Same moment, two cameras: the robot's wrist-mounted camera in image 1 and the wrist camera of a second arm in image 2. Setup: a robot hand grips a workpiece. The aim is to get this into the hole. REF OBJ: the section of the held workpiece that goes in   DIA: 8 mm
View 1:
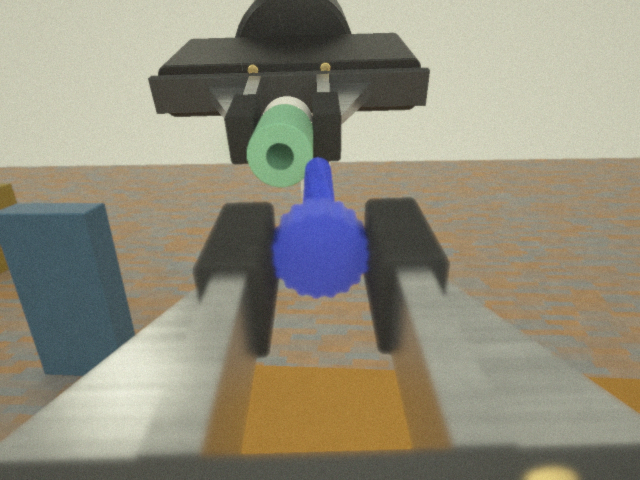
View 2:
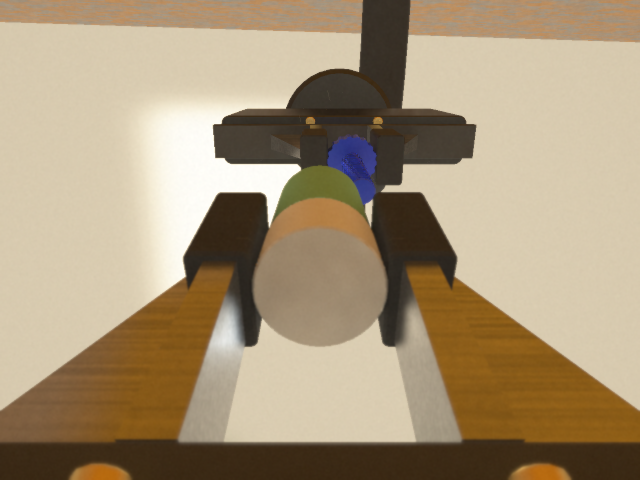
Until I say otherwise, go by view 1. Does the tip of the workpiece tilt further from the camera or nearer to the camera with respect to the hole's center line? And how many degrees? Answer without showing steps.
1° nearer
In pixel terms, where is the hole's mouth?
(279, 156)
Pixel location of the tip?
(317, 169)
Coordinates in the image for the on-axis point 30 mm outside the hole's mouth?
(272, 191)
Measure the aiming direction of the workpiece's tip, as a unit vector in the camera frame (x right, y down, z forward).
[-0.02, -0.48, 0.88]
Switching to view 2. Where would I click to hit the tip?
(362, 191)
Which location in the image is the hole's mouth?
(319, 205)
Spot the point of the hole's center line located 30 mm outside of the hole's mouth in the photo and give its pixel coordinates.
(319, 180)
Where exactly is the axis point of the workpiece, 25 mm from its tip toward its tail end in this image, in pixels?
(355, 172)
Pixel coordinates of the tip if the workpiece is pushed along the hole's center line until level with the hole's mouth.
(366, 202)
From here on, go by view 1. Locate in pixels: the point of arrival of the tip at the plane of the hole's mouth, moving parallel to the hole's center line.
(317, 158)
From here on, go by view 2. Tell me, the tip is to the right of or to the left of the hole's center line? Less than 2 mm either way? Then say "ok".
Right
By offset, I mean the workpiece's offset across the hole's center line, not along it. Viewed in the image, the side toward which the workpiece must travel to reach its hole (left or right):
Left
